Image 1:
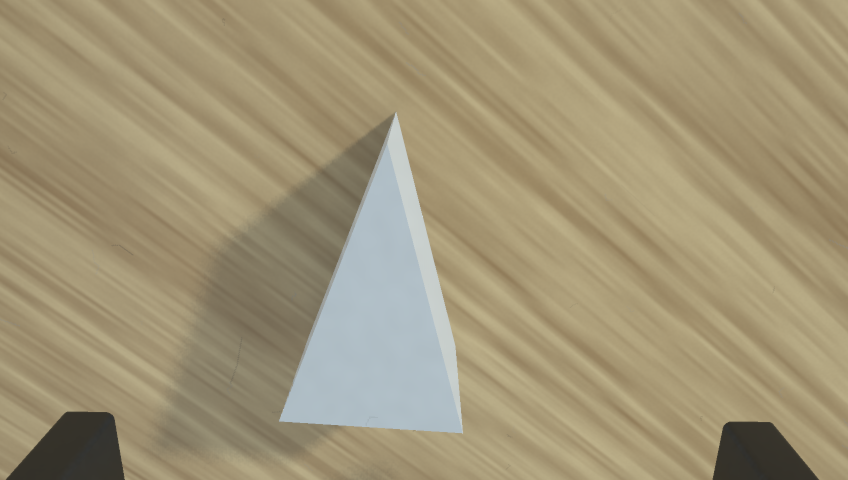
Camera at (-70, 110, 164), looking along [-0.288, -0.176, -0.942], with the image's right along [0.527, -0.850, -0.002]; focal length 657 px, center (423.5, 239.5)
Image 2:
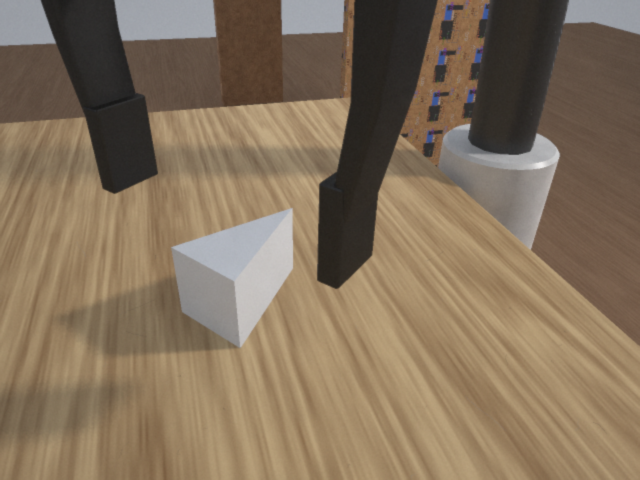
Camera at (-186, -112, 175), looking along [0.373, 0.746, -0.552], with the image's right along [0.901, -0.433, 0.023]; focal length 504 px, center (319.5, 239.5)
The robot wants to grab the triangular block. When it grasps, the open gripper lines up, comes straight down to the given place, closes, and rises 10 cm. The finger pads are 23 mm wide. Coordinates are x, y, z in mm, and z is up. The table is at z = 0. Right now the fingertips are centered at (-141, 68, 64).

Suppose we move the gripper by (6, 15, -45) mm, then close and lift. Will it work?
Yes

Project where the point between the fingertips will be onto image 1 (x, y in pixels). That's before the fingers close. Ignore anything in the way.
(381, 308)

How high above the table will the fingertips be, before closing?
19 mm
